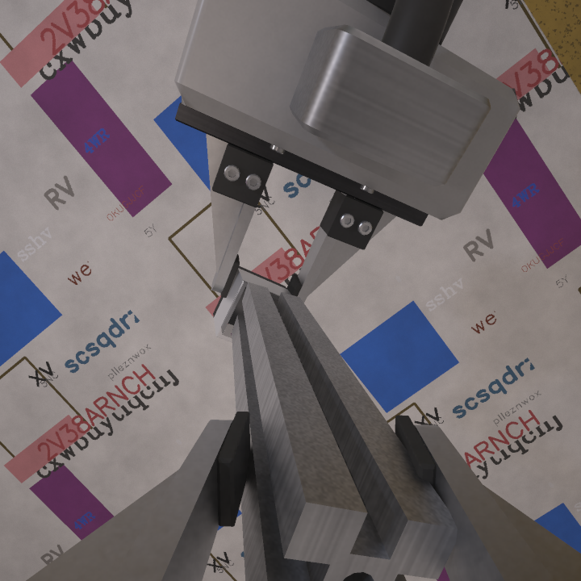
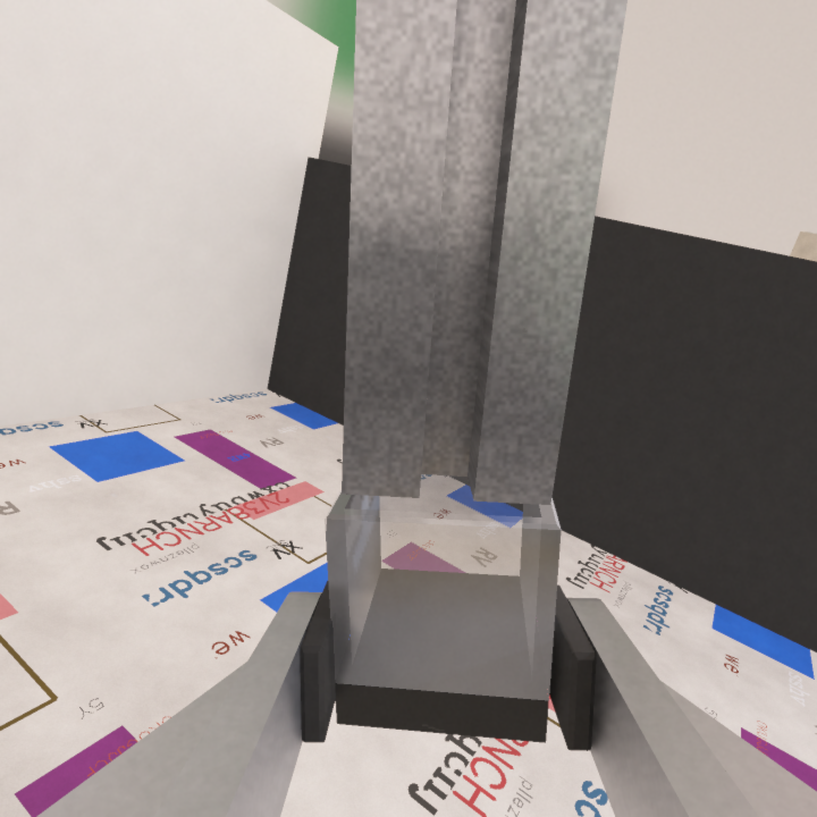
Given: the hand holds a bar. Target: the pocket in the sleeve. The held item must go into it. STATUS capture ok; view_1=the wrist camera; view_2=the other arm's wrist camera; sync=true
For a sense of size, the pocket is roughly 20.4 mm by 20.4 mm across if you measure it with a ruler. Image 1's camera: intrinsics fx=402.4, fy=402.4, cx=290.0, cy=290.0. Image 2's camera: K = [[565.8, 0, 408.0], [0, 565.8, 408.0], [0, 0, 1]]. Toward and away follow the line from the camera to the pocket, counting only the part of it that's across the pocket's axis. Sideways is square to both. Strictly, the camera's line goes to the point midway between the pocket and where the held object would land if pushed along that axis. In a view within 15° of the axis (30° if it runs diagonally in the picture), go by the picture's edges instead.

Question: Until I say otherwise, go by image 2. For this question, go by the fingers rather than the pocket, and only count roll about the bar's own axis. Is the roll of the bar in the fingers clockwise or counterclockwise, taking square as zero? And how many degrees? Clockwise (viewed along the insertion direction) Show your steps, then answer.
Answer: Across its tip, its midline runs from (350,454) to (528,464)
Square in the fingers, that would run from (353,466) to (517,452)
So it's rolled about 19° clockwise
Final answer: clockwise, 19°

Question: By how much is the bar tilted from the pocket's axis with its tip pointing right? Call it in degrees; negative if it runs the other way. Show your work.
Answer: Tip at (439,459)
30 mm back along its center line: (464,170)
If it were straight, that would be at (441,170)
The difference has a component of 23.5 px right
At about 10.38 px/mm, that's 23.5 / 10.38 = 2.3 mm
Its back end leans asin(2.3 / 30) = 4° that way, so its tip points left
Final answer: -4

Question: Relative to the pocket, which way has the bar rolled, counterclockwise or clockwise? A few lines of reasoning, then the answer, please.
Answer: Across its tip, its midline runs from (350,454) to (528,464)
Matched to the pocket, that would run from (352,450) to (530,468)
So it's rolled about 8° counterclockwise
Final answer: counterclockwise

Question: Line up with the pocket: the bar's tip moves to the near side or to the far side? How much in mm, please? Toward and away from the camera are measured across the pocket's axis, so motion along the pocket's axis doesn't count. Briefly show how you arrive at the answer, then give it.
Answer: Image 2: tip at (439,459), pocket at (446,474)
Image 1: tip at (265,315), pocket at (258,320)
Let g be the gap along the axis, d the offset away from image 2's camera, and s the offset to the right in image 2
s ≈ -0.8 mm
In image 2 it looks 1.6 mm out along the axis: 0.92 g + 0.39 d = 1.6
In image 1 it looks 3.3 mm across the axis (right is positive): -0.69 d - 0.72 s = 3.3
Solving: g = 3.4 mm, d = -3.9 mm
Final answer: far side, 3.9 mm

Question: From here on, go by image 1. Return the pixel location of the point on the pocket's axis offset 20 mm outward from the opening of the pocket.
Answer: (267,341)

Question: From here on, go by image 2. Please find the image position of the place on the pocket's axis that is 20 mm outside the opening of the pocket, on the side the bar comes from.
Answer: (447,306)

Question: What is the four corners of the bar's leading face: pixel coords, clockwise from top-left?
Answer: (357,425), (512,433), (550,505), (341,494)

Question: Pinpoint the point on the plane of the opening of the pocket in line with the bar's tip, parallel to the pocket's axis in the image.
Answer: (439,487)

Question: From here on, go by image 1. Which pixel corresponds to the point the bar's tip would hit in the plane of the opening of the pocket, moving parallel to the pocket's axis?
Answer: (264,312)
